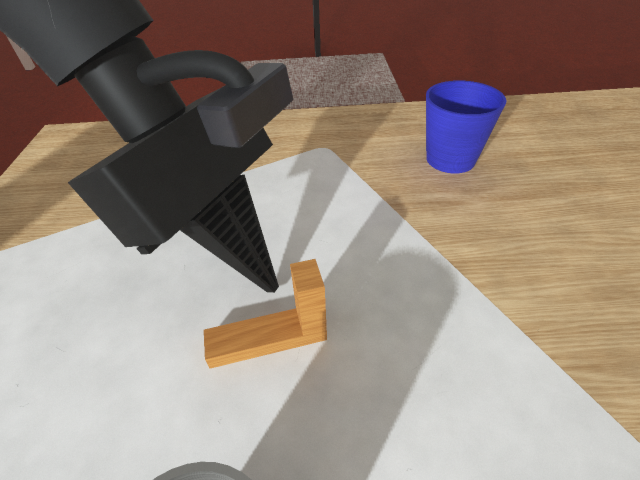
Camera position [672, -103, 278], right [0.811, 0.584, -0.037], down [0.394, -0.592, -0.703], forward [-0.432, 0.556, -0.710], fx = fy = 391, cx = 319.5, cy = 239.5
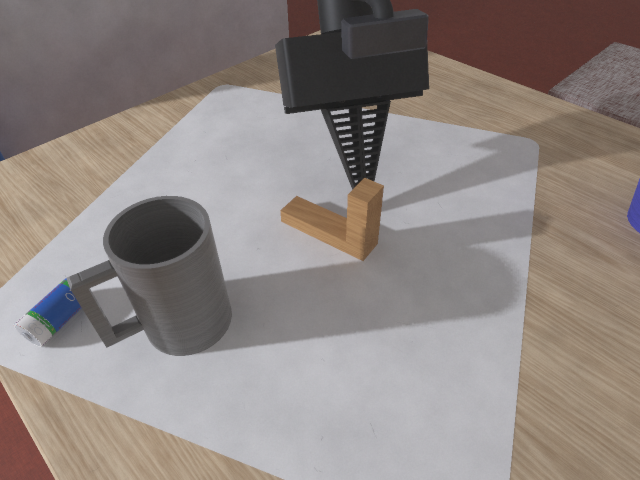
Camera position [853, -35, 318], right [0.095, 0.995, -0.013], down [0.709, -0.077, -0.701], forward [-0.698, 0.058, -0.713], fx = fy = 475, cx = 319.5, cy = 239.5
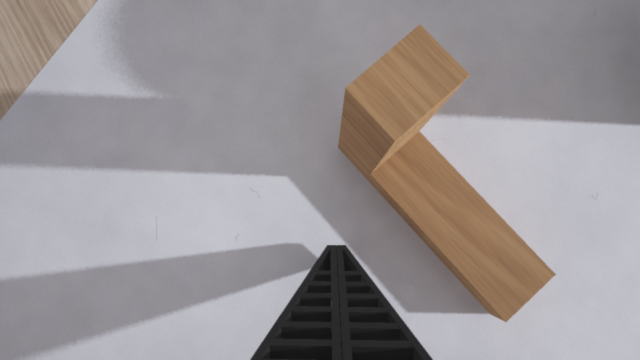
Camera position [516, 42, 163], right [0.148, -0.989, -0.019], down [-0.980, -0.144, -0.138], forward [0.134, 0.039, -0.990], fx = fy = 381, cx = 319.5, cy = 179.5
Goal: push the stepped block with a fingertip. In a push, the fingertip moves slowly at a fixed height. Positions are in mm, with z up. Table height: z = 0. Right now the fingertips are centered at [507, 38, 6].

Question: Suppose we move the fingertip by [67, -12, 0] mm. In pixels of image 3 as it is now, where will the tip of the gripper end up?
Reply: [385, 102]

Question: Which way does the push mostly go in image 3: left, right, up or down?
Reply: up

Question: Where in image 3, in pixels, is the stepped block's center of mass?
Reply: [420, 171]

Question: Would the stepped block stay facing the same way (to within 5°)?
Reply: No.
